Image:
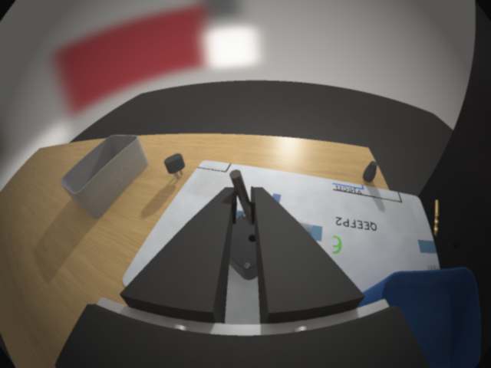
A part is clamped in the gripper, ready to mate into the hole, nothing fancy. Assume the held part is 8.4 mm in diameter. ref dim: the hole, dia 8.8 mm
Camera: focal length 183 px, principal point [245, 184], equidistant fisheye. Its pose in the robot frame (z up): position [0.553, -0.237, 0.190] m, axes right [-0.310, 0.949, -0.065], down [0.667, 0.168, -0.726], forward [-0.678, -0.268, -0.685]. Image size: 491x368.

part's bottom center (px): [252, 221]
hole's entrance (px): [252, 238]
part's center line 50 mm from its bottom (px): [240, 188]
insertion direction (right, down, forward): [0.07, 0.73, 0.68]
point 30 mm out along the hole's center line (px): [251, 221]
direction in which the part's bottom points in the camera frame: [0.21, 0.66, 0.72]
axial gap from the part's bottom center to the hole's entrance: 19.0 mm
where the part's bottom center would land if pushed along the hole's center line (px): [252, 231]
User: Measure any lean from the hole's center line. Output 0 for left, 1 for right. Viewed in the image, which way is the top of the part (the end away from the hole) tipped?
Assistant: 0
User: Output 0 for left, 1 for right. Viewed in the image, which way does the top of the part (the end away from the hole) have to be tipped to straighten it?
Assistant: 1
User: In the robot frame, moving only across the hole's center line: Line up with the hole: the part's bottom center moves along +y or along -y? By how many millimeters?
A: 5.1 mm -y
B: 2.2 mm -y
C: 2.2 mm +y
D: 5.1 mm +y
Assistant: C
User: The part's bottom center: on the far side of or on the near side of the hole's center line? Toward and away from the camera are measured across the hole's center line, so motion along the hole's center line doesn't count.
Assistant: far side
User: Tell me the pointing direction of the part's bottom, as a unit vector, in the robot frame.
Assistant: [-0.11, 0.11, -0.99]
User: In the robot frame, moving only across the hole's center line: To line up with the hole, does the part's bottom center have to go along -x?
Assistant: no
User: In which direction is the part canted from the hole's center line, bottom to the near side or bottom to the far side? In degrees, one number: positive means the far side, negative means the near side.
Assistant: 3.9
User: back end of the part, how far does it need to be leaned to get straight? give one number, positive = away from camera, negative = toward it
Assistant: +3.9°
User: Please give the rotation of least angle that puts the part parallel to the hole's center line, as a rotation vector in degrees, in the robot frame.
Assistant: [-6, -6, 0]
